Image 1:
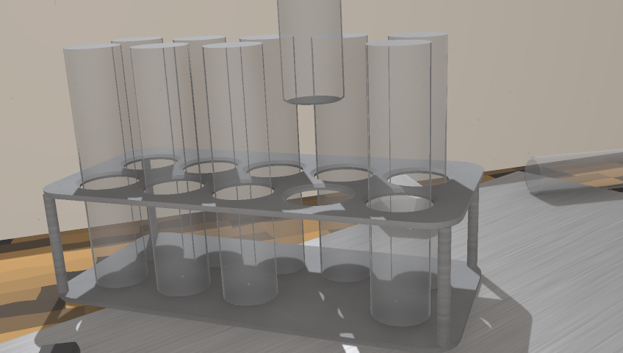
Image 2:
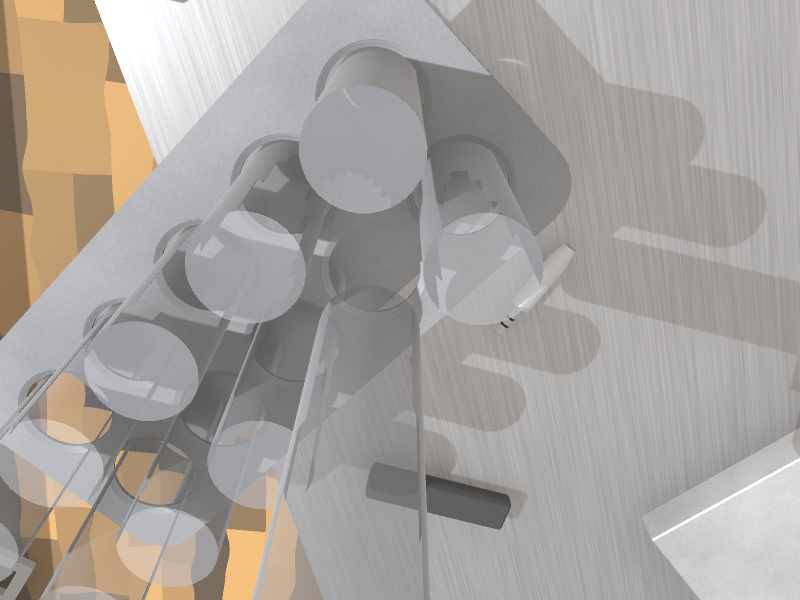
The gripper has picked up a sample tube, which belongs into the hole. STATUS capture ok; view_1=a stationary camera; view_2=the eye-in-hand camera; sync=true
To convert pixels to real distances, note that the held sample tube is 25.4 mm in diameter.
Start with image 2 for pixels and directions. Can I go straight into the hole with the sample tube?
Yes. It's lined up and straight, so guide it straight in.
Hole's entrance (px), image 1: (318, 194)
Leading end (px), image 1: (313, 100)
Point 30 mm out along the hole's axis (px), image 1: (315, 124)
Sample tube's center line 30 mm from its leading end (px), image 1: (310, 25)
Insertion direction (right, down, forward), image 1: [0.04, 0.96, 0.28]
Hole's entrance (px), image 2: (374, 271)
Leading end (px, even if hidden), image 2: (369, 330)
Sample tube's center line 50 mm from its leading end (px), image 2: (357, 445)
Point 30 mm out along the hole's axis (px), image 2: (370, 313)
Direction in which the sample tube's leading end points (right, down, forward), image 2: [0.01, -0.41, 0.91]
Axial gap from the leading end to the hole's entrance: 40.3 mm
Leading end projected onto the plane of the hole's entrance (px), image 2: (374, 271)
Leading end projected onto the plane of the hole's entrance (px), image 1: (317, 194)
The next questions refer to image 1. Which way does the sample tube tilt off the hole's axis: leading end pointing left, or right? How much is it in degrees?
0°
